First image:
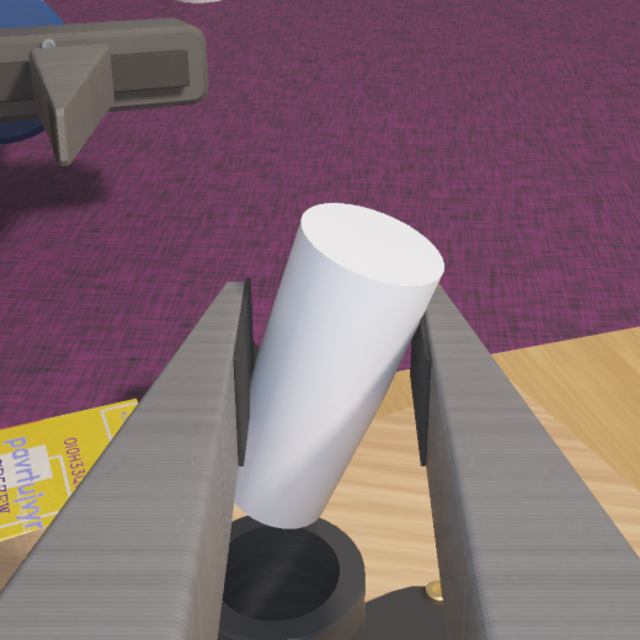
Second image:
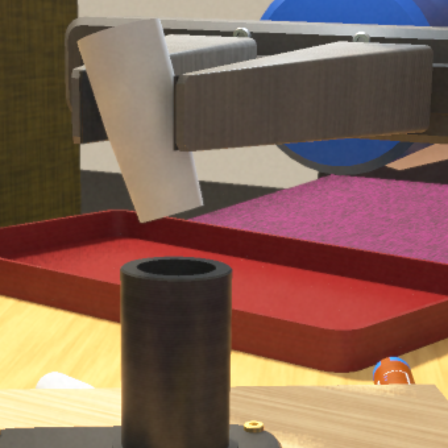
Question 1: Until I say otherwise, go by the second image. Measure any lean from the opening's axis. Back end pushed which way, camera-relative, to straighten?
Toward the camera.

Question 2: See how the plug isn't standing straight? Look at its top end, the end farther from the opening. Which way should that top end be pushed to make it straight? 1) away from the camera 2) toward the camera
2

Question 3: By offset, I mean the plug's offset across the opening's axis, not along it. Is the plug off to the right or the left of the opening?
It's off to the left.

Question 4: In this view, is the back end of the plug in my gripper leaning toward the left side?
Yes

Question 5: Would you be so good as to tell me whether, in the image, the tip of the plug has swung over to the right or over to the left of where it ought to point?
It has swung 16.6° over to the right.

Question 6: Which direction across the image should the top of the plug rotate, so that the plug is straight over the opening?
Right

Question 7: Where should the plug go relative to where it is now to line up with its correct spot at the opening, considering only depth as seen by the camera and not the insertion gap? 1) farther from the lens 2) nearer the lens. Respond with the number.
1

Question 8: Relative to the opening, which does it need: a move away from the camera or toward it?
away

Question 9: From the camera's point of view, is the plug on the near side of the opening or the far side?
The near side.
